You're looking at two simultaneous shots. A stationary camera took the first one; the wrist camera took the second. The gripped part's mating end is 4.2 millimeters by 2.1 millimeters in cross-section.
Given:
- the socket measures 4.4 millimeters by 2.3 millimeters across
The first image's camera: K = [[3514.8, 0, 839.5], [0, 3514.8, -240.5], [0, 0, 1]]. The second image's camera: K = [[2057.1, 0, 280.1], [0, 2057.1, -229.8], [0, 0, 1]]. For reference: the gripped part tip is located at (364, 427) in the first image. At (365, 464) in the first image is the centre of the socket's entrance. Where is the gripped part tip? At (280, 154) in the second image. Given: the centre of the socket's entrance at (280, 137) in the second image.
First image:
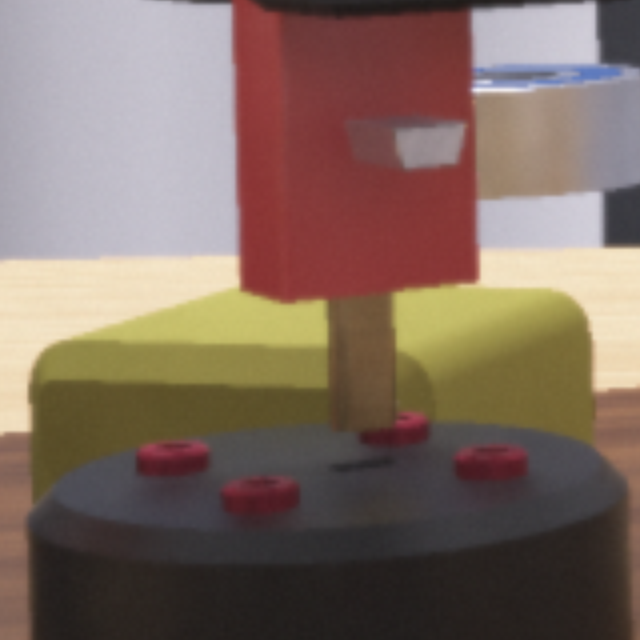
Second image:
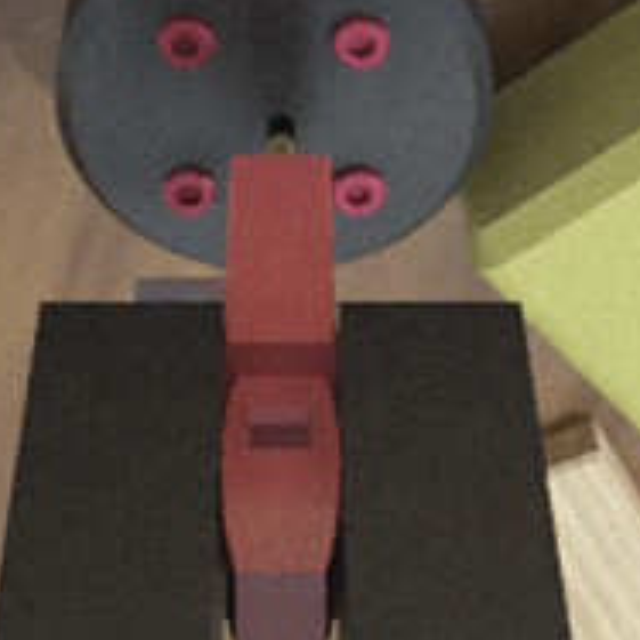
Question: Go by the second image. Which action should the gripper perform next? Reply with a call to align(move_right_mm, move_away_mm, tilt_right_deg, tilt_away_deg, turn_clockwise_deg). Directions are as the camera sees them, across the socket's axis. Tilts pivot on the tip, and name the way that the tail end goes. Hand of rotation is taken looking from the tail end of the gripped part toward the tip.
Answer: align(0.0, 0.0, 0, 0, 0)
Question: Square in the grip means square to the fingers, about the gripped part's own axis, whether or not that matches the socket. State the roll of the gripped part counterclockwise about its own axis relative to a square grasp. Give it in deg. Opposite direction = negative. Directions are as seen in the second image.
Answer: 0
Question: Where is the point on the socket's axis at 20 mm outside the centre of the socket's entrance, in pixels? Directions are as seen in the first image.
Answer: (355, 133)
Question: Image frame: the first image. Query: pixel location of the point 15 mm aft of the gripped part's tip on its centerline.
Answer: (357, 179)
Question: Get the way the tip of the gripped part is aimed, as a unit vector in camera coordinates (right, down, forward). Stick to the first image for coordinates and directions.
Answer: [0.03, 1.00, 0.00]
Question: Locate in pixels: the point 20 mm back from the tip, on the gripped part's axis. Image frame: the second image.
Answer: (280, 328)
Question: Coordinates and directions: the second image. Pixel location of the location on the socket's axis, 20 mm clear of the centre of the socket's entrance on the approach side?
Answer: (280, 307)
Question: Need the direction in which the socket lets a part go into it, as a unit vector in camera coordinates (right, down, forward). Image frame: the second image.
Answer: [0.00, -0.45, 0.89]
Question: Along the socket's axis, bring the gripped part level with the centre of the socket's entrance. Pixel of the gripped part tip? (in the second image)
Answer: (280, 137)
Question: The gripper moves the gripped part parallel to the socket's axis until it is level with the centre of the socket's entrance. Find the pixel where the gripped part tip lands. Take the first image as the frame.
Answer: (365, 464)
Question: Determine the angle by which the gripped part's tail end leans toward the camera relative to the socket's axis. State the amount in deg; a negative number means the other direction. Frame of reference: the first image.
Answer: 0
